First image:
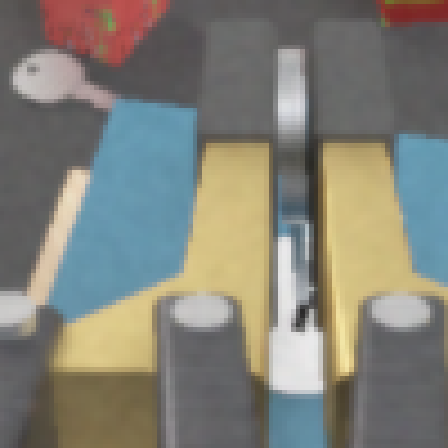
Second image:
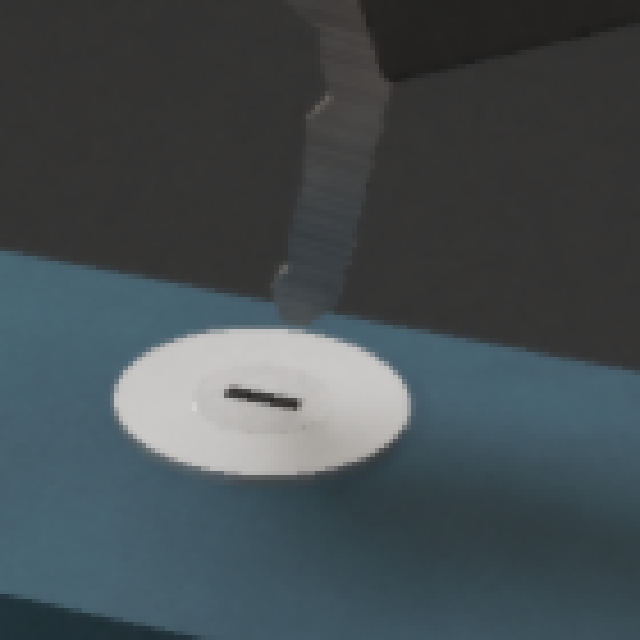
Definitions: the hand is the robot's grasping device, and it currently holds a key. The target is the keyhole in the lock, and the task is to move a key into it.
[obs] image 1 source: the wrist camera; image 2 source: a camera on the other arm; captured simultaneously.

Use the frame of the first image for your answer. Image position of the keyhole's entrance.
(301, 311)

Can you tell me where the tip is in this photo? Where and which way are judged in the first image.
(301, 289)

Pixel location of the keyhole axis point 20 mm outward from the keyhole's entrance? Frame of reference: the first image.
(304, 221)

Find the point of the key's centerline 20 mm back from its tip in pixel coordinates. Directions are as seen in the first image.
(297, 216)

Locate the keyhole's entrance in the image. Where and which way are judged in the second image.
(262, 398)

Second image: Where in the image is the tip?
(294, 318)

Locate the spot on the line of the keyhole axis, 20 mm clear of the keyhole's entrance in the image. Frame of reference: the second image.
(267, 202)

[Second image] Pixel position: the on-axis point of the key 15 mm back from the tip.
(327, 175)

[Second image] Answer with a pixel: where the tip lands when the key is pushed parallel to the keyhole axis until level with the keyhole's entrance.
(292, 402)

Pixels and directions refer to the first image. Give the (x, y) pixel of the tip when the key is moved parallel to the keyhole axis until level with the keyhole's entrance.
(301, 327)

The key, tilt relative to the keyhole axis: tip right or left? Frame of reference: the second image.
Left

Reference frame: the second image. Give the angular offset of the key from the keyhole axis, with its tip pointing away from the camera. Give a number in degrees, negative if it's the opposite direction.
+4

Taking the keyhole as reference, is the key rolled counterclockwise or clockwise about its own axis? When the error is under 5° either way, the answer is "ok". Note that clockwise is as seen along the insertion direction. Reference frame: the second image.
Counterclockwise

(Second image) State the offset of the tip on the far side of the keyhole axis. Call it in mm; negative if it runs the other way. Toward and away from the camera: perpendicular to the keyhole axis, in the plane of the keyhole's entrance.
-0.6
